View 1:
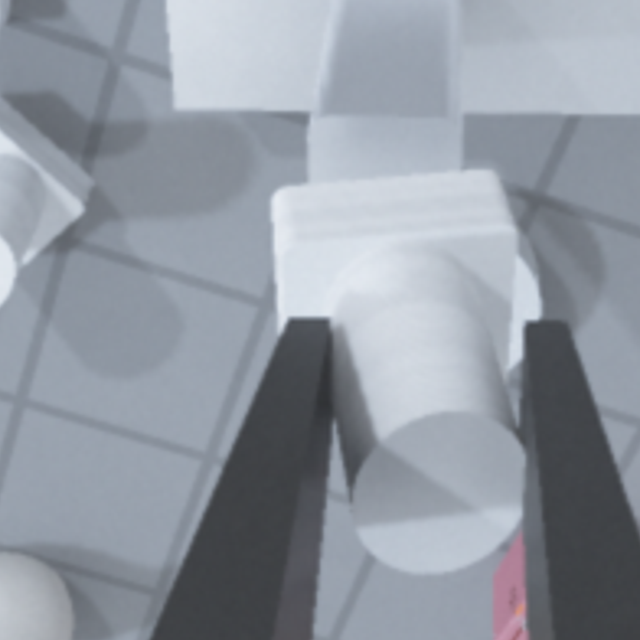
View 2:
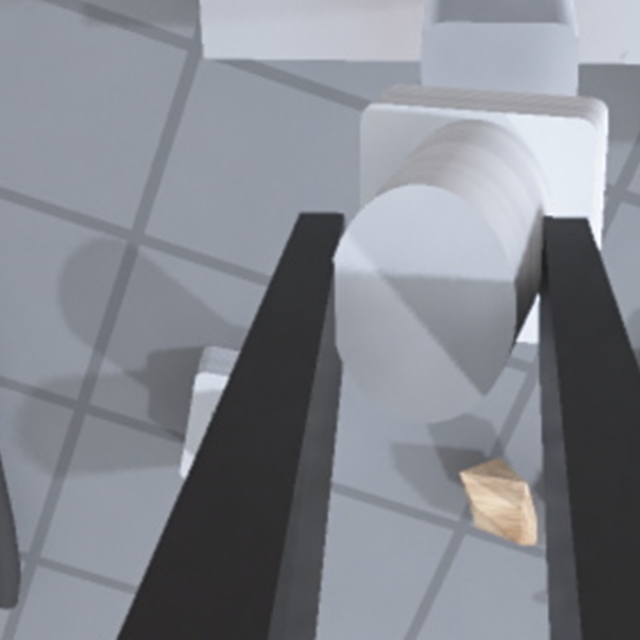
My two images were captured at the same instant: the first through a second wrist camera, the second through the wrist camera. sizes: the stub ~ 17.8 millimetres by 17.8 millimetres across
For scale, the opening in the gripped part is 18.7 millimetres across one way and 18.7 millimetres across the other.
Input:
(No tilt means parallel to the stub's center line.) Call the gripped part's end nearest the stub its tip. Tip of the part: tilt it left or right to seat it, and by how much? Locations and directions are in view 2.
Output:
Left by 10°
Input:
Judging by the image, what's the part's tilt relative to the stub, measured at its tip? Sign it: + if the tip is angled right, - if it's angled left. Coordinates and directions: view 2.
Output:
10°
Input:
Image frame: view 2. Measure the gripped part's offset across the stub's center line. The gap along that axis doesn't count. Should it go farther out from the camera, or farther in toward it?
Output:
Farther in toward the camera, 2.4 mm.
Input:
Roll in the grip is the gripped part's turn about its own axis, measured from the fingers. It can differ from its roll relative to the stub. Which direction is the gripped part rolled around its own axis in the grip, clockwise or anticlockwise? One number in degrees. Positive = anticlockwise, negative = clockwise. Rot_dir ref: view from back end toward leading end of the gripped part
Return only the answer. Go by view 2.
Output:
-1
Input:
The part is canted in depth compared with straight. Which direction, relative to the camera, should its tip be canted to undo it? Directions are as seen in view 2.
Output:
Toward the camera
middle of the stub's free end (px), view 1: (384, 185)
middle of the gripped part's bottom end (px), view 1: (385, 265)
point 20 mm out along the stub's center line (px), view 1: (377, 273)
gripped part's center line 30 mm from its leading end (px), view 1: (435, 469)
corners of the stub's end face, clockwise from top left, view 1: (306, 115), (462, 117), (459, 252), (311, 250)
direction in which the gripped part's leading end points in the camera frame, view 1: [-0.15, -0.68, 0.72]
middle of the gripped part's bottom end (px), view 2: (490, 200)
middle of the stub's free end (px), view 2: (498, 96)
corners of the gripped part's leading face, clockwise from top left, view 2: (383, 82), (609, 98), (596, 316), (380, 294)
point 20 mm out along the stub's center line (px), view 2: (500, 169)
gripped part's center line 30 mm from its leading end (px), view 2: (429, 293)
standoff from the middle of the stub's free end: 22.4 mm
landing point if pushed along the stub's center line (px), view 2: (489, 116)
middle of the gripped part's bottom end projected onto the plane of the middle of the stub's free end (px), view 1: (393, 167)
